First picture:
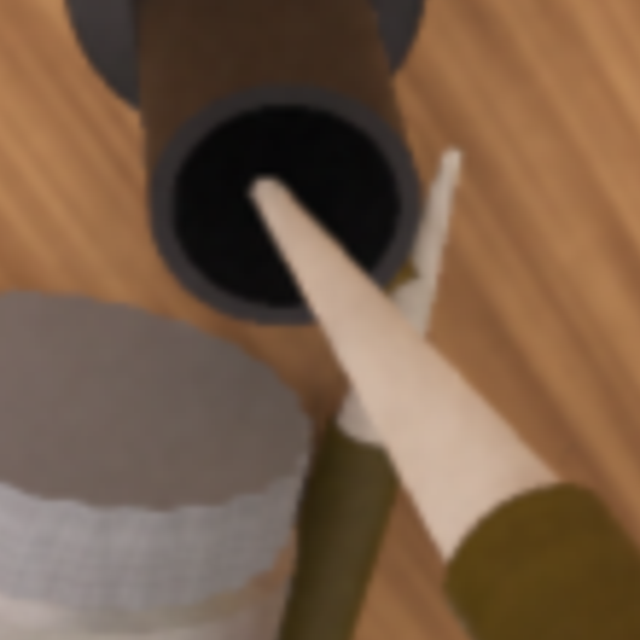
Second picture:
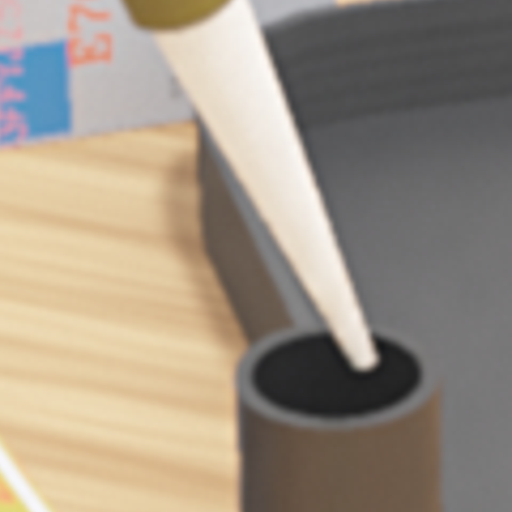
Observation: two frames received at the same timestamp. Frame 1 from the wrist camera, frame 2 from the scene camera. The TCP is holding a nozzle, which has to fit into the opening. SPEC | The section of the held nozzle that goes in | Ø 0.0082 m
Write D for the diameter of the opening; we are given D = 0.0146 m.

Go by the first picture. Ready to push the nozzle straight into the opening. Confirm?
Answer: Not yet. Swing the nozzle's tail end 17° left and 13° toward the camera, pivoting on its tip. Shift the nozzle 2.3 mm away from the camera. Then slide it straight in.
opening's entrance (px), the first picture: (286, 207)
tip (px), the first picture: (265, 189)
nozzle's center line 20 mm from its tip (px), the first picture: (394, 369)
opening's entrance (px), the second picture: (336, 374)
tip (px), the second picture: (364, 361)
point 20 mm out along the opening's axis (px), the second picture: (331, 165)
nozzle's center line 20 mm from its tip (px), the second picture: (274, 172)
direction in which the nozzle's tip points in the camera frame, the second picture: [0.39, 0.82, 0.42]
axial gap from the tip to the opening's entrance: 1.7 mm
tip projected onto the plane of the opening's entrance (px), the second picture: (365, 378)
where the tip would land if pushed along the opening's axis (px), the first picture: (263, 178)
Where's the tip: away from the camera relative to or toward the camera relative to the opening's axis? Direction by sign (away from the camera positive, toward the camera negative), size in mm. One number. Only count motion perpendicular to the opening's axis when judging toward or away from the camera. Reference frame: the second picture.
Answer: -0.8
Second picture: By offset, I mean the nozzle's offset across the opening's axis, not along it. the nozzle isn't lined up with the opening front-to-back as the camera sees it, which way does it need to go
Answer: back, away from the camera
